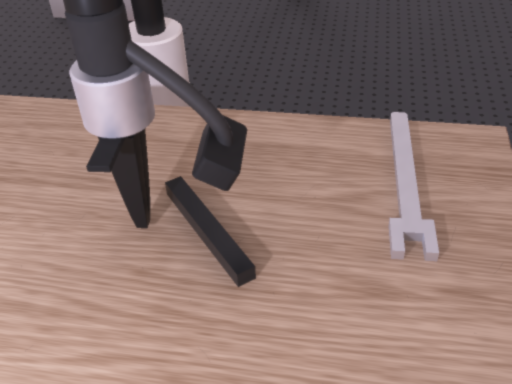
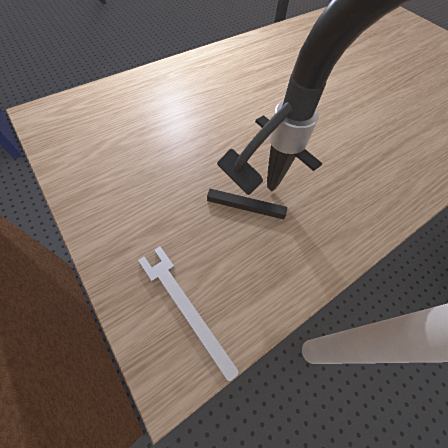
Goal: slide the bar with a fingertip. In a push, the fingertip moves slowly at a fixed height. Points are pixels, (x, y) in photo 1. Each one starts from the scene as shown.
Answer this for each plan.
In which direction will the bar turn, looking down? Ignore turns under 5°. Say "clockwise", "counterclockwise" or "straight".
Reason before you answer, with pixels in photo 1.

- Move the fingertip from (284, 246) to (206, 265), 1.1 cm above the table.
Center of mass: (207, 227)
Looking along the push, its line passes 5.1 cm left of the center of mass.
Pushing on the left turns it clockwise.
Answer: clockwise

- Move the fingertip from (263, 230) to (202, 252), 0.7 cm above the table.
Center of mass: (207, 227)
Looking along the push, its line passes 2.8 cm left of the center of mass.
Pushing on the left turns it clockwise.
Answer: clockwise

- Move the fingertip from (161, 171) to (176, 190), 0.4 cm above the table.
Center of mass: (207, 227)
The line of the push goes through the center of mass.
That leaves almost no lever to turn it.
Answer: straight
